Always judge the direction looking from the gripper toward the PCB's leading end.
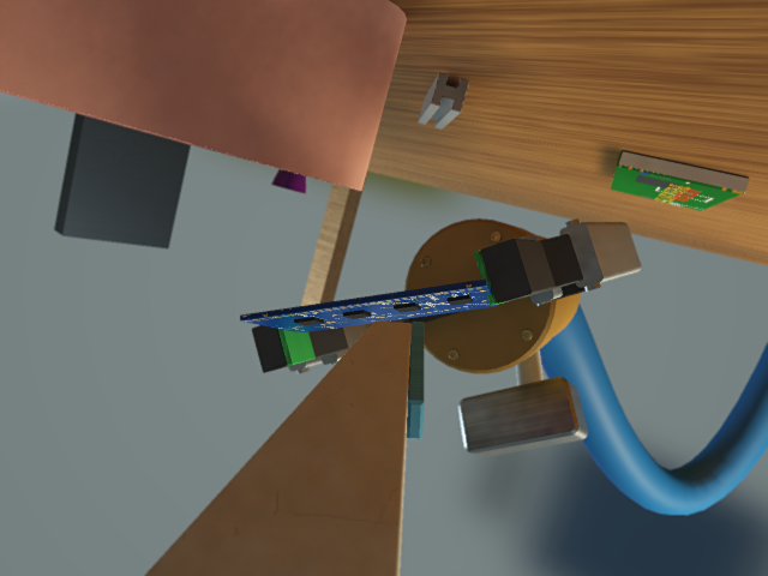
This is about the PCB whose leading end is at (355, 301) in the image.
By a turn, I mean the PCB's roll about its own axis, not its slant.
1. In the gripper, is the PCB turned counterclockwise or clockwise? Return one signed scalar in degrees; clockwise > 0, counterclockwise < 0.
-7
